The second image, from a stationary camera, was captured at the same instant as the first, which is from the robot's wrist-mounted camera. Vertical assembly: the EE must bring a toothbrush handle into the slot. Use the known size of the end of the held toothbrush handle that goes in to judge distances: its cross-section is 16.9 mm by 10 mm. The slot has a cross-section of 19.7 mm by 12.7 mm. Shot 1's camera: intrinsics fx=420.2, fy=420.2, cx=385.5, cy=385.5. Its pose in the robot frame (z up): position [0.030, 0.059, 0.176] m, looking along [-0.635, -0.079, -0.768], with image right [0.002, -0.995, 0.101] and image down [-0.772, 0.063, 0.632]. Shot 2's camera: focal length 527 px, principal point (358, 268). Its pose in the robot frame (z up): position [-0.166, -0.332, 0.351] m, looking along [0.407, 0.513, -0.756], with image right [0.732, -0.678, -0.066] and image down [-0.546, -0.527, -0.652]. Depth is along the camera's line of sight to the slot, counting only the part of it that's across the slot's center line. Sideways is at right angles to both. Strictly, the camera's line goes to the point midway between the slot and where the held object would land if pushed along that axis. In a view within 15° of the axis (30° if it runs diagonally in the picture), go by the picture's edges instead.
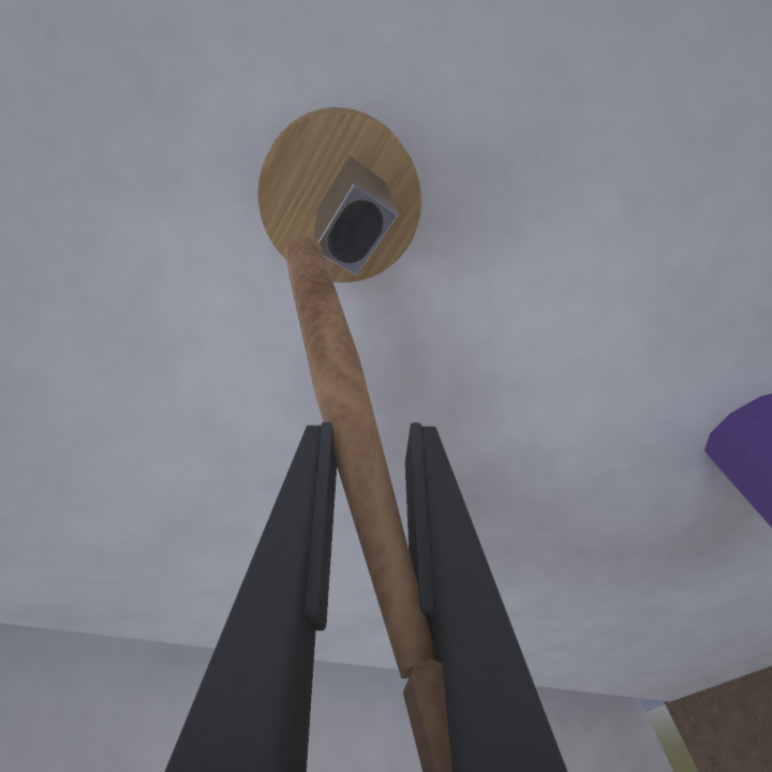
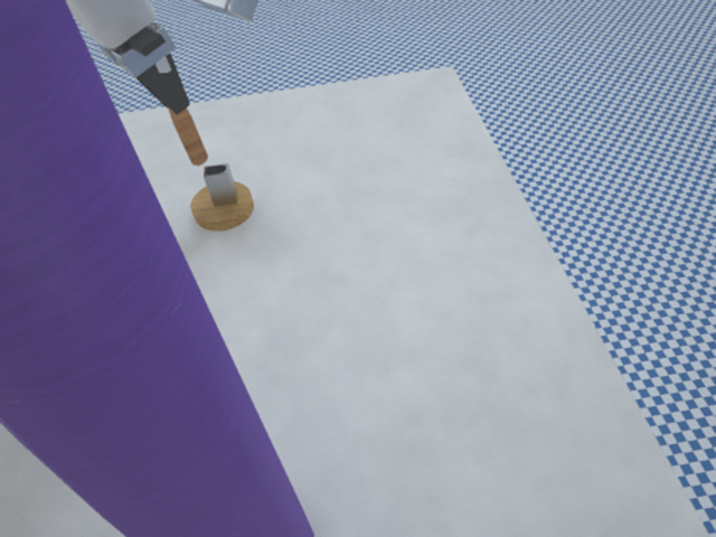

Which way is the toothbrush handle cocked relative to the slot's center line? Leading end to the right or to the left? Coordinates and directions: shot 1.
left
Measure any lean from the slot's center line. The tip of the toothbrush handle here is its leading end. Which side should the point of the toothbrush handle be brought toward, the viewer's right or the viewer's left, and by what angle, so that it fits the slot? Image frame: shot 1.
The viewer's right, 10°
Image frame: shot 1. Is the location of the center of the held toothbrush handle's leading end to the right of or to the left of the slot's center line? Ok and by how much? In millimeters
15.2 mm left
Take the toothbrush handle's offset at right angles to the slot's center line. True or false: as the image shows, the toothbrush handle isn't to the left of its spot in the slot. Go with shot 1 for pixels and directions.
False
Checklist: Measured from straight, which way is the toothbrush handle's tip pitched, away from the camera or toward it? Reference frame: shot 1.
The tip is pitched 6° toward the camera.
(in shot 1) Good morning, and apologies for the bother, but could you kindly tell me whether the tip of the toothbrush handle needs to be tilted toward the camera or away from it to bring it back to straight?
Away
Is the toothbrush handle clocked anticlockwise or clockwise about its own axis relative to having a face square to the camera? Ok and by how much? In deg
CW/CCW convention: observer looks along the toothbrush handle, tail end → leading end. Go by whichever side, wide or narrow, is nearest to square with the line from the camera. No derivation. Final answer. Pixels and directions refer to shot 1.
9° clockwise
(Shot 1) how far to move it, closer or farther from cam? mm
closer, 6.6 mm
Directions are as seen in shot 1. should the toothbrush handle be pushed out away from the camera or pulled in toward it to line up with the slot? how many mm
pulled in toward the camera, 6.6 mm
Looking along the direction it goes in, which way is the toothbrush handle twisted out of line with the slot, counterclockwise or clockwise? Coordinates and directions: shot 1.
It's twisted 34° counterclockwise out of line.
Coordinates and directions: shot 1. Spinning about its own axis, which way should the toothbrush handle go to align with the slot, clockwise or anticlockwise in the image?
It should go clockwise.
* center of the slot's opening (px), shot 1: (355, 233)
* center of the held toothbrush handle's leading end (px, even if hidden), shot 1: (303, 256)
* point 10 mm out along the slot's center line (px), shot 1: (356, 245)
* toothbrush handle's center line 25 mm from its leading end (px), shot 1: (316, 304)
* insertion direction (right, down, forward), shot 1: [-0.10, -0.63, 0.77]
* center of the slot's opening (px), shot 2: (215, 169)
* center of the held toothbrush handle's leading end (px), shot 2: (201, 162)
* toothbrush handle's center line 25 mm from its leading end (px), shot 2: (192, 143)
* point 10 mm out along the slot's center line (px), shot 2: (212, 160)
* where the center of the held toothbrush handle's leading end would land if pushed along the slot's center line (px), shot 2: (202, 165)
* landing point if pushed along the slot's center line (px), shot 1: (303, 252)
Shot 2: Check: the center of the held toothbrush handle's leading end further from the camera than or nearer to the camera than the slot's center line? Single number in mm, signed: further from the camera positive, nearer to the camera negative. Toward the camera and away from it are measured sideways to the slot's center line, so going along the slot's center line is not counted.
12.9
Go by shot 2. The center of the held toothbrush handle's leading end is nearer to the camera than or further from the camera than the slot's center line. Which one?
further
